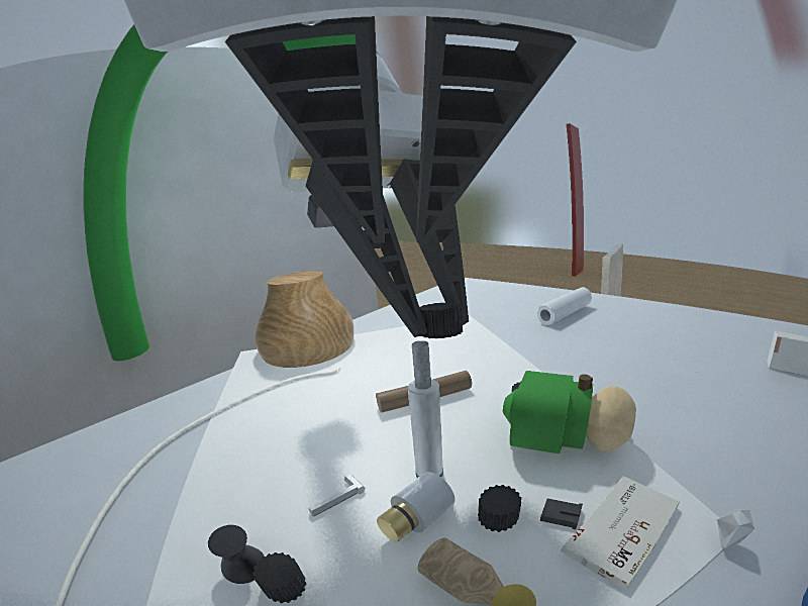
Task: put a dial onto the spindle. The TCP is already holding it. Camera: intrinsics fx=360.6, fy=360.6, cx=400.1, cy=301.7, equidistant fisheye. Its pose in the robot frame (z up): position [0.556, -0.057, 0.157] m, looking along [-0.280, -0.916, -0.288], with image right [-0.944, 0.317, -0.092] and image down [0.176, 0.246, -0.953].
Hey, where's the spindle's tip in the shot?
(420, 344)
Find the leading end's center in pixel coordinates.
(441, 333)
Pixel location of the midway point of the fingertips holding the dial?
(442, 329)
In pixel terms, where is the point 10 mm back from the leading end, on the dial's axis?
(440, 313)
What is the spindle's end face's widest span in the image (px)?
17 px
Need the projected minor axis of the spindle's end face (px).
7 px
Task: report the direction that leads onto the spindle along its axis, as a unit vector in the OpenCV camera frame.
[0.09, 0.95, 0.29]
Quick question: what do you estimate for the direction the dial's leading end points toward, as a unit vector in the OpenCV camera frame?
[0.10, 0.98, 0.15]
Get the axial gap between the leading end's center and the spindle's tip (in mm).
1.7 mm
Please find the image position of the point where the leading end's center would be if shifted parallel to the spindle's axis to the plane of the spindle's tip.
(441, 336)
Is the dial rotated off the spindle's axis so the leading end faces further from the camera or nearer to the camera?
Nearer
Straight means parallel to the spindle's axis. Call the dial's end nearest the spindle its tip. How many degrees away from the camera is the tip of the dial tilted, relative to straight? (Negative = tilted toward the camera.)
-8°
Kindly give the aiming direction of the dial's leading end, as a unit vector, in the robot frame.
[0.04, 0.14, -0.99]
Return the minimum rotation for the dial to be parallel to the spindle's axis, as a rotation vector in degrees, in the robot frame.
[-8, 2, 0]
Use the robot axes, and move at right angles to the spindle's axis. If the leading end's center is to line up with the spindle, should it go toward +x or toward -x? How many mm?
+x, 13.1 mm
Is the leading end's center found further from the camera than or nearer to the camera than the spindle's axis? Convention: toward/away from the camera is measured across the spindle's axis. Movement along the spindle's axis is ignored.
Further
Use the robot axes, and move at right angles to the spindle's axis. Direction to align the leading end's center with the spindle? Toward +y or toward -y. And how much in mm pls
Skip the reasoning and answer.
+y, 3.4 mm
